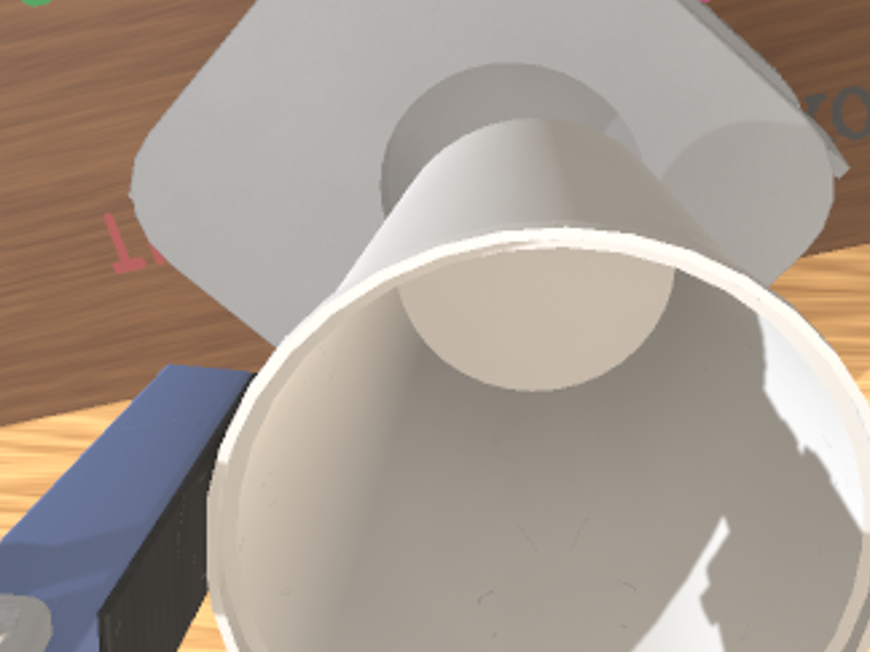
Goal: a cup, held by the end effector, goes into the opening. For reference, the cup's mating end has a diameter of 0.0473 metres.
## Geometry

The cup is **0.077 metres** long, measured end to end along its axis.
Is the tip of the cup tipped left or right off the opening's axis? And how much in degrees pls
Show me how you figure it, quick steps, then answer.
Tip at (535, 260)
50 mm back along its center line: (545, 412)
If it were straight, that would be at (505, 431)
The difference has a component of 34.4 px right
At about 8.57 px/mm, that's 34.4 / 8.57 = 4.0 mm
Its rear end leans asin(4.0 / 50) = 5° that way, so its tip points left
Final answer: Left, 5°
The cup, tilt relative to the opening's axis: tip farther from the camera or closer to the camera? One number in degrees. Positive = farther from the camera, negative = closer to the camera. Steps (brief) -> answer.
If it were straight, the cup would be seen about 24° from end-on
It's seen about 21° from end-on
Its rear end leans 24 - 21 = 3° closer to the camera, so its tip points farther from the camera
Final answer: +3
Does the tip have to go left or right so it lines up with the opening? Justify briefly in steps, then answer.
Tip at (535, 260), opening at (512, 193)
Gap along the axis ≈ 29.4 mm
Pushed straight in, it lands at (546, 197)
Its miss has a component of 33.9 px right
Scale that way ≈ 5.32 px/mm
Offset = 33.9 / 5.32 = 6.4 mm
Final answer: Left
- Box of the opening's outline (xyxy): [380, 63, 646, 314]
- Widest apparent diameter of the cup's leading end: 291 px
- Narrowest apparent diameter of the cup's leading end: 273 px
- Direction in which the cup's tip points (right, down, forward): [-0.04, -0.23, 0.97]
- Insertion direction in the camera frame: [0.06, -0.28, 0.96]
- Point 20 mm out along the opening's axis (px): (502, 233)
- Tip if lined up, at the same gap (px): (496, 255)
